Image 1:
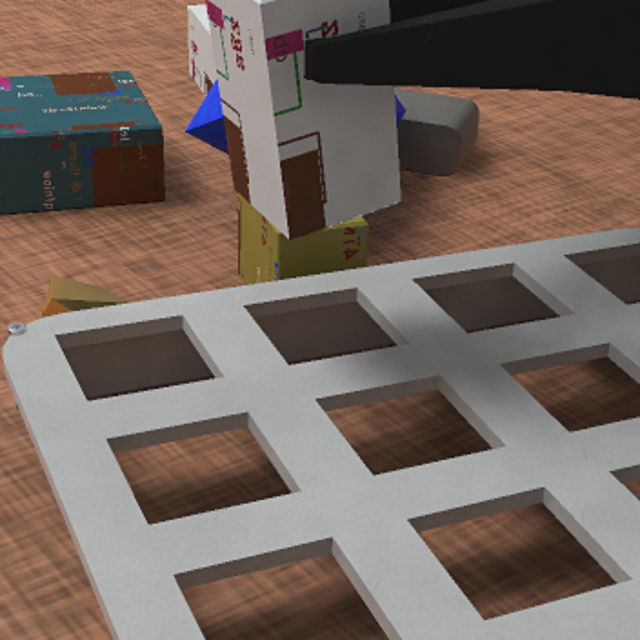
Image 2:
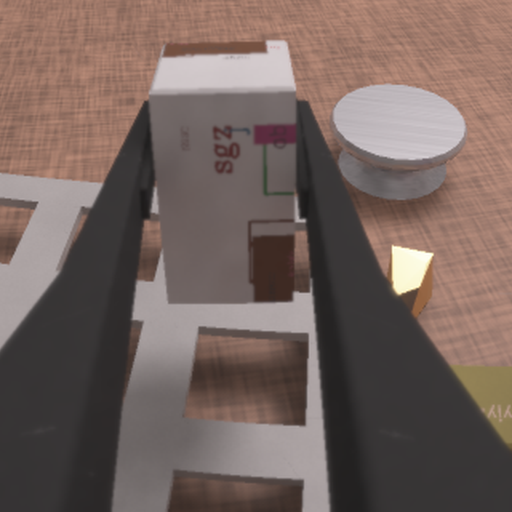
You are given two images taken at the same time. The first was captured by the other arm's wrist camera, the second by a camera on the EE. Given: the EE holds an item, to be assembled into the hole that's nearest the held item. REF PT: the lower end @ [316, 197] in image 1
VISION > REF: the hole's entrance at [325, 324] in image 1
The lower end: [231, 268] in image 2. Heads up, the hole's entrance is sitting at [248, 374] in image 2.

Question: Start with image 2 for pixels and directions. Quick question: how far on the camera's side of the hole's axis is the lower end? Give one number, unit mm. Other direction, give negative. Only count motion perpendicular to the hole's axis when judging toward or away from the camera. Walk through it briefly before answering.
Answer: Image 2: lower end at [231, 268], hole at [248, 374]
Image 1: lower end at [316, 197], hole at [325, 324]
Let g be the gap along the axis, d the offset away from image 2's camera, and s the offset to the right in image 2
s ≈ -4.5 mm
In image 2 it looks 25.2 mm out along the axis: 0.57 g + 0.82 d + 0.02 s = 25.2
In image 1 it looks 28.0 mm out along the axis: 0.88 g - 0.23 d + 0.42 s = 28.0
Solving: g = 35.6 mm, d = 6.1 mm
Final answer: -6.1
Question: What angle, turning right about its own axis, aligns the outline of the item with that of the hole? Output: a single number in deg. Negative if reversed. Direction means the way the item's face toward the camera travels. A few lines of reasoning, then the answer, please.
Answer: Across its lower end, its midline runs from [176, 269] to [286, 267]
Matched to the hole, that would run from [176, 266] to [286, 270]
So it's rolled about 5° right
Final answer: -5
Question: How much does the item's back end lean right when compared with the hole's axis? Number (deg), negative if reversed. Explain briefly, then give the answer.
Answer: Lower end at [231, 268]
50 mm back along its center line: [223, 72]
If it were straight, that would be at [230, 90]
The difference has a component of 7.2 px left
At about 5.0 px/mm, that's 7.2 / 5.0 = 1.4 mm
Its back end leans asin(1.4 / 50) = 2° that way, so its lower end points right
Final answer: -2
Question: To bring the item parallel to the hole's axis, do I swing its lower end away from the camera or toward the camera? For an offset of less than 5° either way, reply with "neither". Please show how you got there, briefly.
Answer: Lower end at [231, 268]
50 mm back along its center line: [223, 72]
If it were straight, that would be at [230, 90]
The difference has a component of 20.2 px away from the camera
At about 2.59 px/mm, that's 20.2 / 2.59 = 7.8 mm
Its back end leans asin(7.8 / 50) = 9° that way, so its lower end points toward the camera
Final answer: away
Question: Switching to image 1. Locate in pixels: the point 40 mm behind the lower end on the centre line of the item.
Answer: [297, 23]
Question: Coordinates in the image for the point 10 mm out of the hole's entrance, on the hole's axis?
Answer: [326, 287]
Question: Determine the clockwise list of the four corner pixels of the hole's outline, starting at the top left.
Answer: [243, 305], [357, 287], [410, 343], [288, 365]
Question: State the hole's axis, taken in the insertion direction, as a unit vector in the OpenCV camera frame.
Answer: [-0.06, 0.84, 0.54]
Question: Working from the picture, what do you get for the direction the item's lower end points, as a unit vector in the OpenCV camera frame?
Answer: [0.07, 0.78, 0.62]
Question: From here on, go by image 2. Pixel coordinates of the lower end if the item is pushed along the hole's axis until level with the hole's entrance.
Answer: [232, 357]
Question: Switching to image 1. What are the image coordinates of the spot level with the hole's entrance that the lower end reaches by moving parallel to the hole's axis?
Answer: [312, 337]
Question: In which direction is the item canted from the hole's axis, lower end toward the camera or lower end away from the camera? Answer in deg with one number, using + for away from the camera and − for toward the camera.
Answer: 6
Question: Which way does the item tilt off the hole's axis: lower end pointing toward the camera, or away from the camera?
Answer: away
